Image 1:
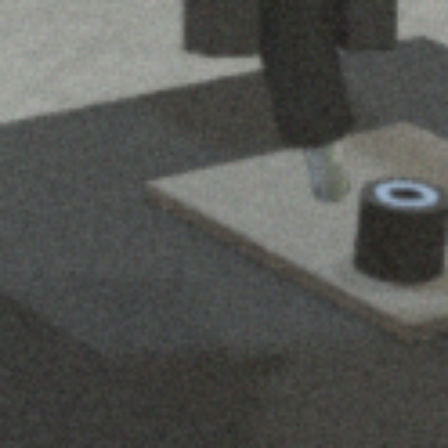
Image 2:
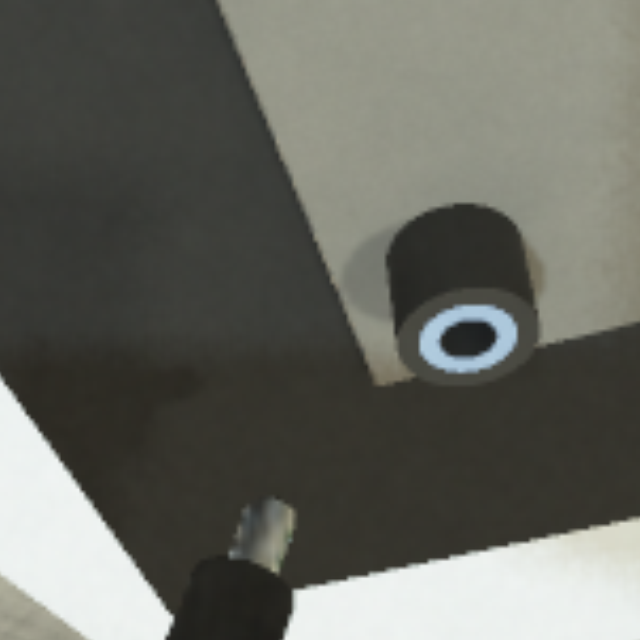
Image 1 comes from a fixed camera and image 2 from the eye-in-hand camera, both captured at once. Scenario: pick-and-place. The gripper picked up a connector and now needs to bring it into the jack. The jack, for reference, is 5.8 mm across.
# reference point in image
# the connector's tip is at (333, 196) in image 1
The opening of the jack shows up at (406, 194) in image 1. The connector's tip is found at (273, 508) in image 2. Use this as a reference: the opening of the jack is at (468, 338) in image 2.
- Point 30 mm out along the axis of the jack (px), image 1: (428, 7)
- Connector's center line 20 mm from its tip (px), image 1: (304, 75)
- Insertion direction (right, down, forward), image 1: [-0.03, 0.88, 0.48]
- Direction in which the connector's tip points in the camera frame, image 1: [0.28, 0.80, 0.53]
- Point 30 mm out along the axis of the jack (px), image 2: (509, 587)
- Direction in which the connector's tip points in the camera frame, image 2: [0.32, -0.76, 0.57]
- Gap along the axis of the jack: 7.9 mm
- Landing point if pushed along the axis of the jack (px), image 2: (270, 450)
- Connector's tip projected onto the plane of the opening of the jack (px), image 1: (328, 246)

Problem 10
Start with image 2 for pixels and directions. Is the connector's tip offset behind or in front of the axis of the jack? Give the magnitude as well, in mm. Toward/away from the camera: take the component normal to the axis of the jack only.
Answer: Behind, 14.2 mm

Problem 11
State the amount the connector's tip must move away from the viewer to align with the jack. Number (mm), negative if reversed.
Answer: -14.2

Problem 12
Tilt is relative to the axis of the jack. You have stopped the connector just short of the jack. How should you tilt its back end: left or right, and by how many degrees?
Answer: Right, 19°

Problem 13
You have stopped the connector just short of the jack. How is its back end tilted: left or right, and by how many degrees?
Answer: Left, 19°

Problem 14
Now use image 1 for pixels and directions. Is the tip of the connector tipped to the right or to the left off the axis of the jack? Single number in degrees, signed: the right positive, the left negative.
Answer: 17

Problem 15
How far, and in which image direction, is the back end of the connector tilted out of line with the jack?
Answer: 17° to the left

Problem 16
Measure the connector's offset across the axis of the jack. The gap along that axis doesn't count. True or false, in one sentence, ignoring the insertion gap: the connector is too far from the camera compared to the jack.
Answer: False, it is not too far from the camera.

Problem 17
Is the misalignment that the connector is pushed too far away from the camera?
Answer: No

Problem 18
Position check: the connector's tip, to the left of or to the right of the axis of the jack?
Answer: Left
